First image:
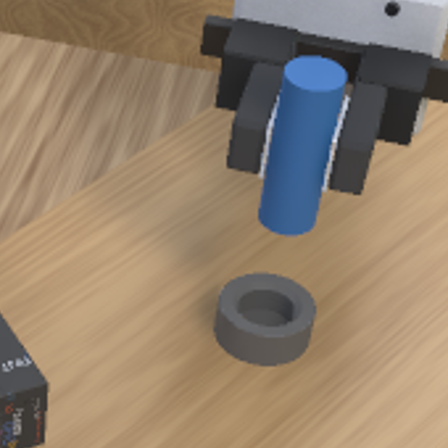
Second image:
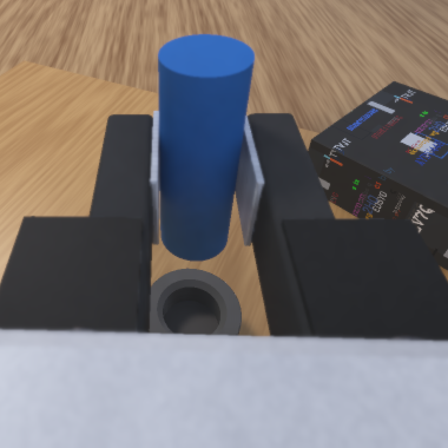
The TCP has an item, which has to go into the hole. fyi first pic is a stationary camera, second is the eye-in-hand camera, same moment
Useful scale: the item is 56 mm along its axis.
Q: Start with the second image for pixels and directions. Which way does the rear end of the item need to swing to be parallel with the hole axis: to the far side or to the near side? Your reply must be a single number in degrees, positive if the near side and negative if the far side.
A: 0.0

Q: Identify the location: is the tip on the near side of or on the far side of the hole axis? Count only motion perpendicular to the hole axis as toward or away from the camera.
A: Far side
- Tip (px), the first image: (286, 217)
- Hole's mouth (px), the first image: (267, 303)
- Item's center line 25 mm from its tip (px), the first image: (299, 155)
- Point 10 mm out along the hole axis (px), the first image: (271, 281)
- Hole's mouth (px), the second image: (191, 309)
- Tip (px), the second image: (193, 233)
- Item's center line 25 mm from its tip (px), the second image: (198, 169)
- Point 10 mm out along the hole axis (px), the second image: (192, 293)
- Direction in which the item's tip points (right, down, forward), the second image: [0.04, 0.76, 0.65]
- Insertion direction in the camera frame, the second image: [0.04, 0.76, 0.65]
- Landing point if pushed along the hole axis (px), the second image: (189, 306)
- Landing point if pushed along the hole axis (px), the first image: (269, 306)
